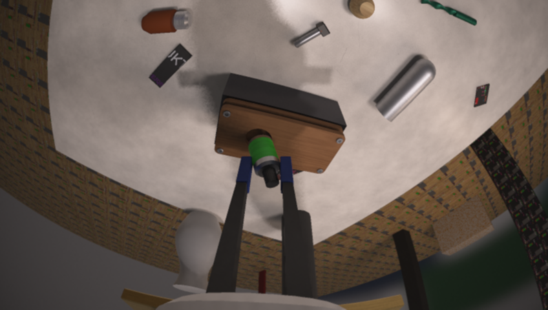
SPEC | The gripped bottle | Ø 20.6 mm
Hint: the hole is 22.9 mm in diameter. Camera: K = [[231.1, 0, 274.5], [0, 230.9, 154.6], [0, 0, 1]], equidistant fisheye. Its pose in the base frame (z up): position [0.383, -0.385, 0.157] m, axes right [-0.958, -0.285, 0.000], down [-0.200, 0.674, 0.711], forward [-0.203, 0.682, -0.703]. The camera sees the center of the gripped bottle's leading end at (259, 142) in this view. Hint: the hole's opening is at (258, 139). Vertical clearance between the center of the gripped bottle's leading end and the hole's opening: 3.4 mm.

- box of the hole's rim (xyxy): [244, 128, 271, 148]
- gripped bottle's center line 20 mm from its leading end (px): (265, 160)
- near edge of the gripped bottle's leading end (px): (260, 134)
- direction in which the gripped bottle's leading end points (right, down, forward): [-0.26, -0.75, 0.61]
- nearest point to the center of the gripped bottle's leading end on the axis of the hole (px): (258, 141)
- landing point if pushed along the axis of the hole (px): (259, 139)
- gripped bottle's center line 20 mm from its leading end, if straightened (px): (258, 159)
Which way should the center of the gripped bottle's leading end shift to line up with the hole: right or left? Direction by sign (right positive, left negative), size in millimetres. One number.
-1
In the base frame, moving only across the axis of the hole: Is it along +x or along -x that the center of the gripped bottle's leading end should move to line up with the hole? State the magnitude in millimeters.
1 mm +x
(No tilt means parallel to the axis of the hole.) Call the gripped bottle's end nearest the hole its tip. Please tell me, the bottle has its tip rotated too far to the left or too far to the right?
Too far to the left.
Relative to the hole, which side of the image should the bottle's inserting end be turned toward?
Right
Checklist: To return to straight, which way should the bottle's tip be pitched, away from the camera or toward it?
The tip should be pitched 4° away from the camera.
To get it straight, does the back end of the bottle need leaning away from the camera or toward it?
Toward the camera
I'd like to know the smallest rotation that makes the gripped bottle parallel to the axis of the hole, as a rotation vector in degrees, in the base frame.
[1, 16, 0]
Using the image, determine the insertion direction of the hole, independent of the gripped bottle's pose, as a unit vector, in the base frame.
[0.00, 0.00, -1.00]
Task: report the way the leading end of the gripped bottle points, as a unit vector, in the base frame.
[0.28, -0.01, -0.96]
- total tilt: 16°
